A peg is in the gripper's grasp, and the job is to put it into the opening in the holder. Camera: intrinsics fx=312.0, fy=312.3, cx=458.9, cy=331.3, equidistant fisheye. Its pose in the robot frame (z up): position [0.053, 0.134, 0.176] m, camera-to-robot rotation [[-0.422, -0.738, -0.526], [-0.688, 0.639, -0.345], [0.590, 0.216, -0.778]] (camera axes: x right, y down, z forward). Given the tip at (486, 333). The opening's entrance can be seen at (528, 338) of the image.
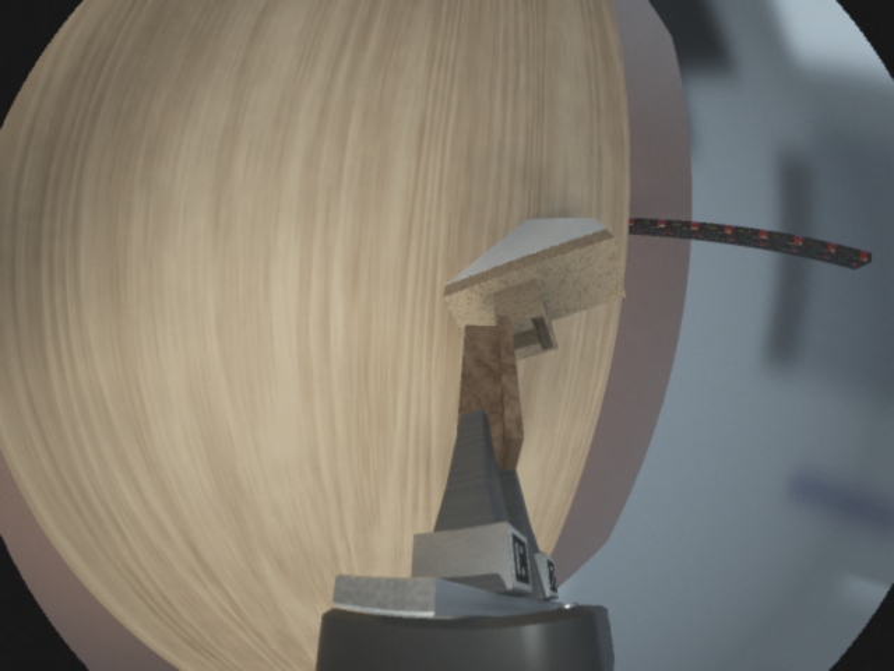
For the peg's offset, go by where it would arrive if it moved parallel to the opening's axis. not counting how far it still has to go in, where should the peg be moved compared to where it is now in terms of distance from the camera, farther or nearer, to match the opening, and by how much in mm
farther, 6.6 mm
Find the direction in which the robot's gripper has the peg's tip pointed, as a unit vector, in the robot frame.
[-0.01, -0.69, -0.72]
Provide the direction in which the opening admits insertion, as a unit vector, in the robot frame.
[0.00, -0.71, -0.71]
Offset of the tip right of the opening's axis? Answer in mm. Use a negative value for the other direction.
-22.0
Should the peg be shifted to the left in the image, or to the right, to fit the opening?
It should be shifted to the right.
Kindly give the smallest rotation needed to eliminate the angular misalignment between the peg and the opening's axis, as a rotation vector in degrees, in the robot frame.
[-1, -1, 1]
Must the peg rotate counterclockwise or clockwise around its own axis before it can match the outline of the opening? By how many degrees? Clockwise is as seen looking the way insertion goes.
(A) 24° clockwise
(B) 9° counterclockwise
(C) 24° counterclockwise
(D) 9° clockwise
C
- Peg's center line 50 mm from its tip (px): (487, 406)
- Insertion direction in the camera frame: [0.07, -0.60, 0.79]
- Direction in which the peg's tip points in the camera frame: [0.06, -0.59, 0.81]
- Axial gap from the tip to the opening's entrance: 1.4 mm
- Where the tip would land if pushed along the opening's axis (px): (486, 332)
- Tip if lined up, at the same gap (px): (528, 339)
